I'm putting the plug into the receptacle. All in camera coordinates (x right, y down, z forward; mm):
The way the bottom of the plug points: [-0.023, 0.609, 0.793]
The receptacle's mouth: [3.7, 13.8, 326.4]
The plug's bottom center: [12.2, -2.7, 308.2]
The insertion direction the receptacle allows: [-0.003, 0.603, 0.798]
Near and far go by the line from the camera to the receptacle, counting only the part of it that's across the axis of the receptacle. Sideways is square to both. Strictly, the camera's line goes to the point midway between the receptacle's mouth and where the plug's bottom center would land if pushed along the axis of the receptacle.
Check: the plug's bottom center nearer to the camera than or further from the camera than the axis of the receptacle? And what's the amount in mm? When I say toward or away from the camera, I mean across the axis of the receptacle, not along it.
2.6 mm further
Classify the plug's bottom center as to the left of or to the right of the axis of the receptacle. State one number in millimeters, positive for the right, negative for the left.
+8.3
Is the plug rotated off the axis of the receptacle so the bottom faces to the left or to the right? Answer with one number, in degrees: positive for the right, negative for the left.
-1
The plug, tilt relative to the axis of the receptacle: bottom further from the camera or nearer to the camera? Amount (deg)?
1° nearer
